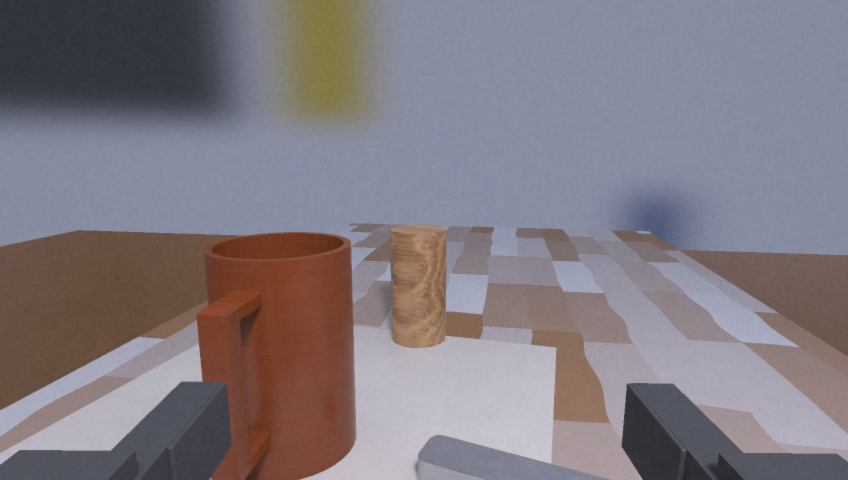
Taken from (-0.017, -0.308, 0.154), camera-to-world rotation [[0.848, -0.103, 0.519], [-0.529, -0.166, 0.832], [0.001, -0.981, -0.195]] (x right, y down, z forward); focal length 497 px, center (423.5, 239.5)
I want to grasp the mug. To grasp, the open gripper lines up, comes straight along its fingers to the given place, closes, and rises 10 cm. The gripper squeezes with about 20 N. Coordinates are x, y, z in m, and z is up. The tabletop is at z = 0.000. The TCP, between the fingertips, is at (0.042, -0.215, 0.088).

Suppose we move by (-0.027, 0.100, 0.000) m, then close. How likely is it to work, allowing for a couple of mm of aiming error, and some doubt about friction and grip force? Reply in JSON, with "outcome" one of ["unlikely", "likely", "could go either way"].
{"outcome": "likely"}

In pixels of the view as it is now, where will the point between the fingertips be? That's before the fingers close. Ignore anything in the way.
(226, 315)
